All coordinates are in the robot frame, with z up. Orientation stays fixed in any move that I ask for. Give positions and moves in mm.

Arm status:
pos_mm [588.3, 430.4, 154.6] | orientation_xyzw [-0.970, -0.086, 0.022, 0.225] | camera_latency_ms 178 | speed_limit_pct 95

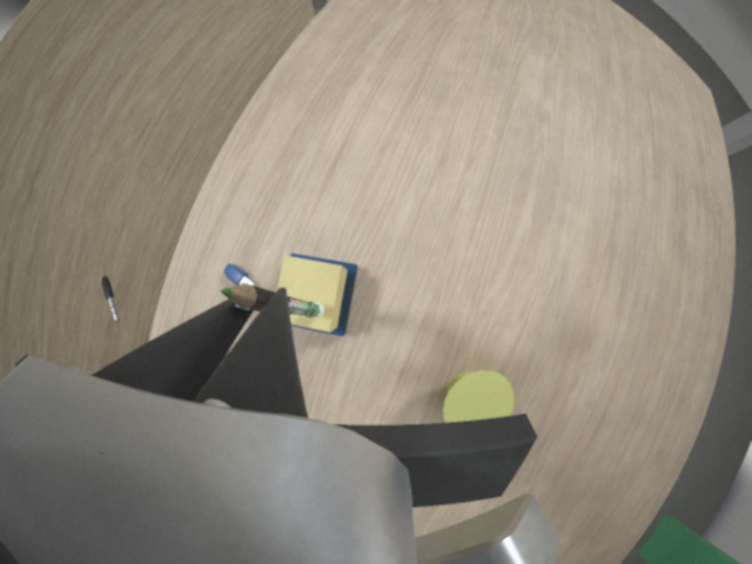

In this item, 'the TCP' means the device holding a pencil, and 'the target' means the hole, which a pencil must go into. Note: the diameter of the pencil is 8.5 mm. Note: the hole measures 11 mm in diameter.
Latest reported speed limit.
95%
